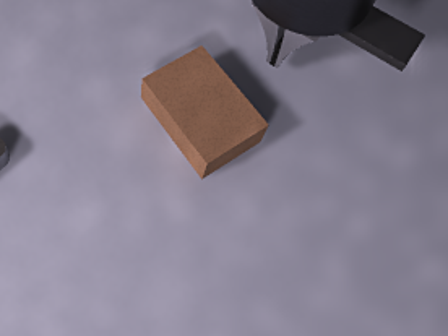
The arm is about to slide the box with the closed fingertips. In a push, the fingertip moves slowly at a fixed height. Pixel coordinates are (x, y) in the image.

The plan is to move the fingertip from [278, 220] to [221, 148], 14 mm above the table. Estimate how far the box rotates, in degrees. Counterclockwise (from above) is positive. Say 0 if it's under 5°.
0
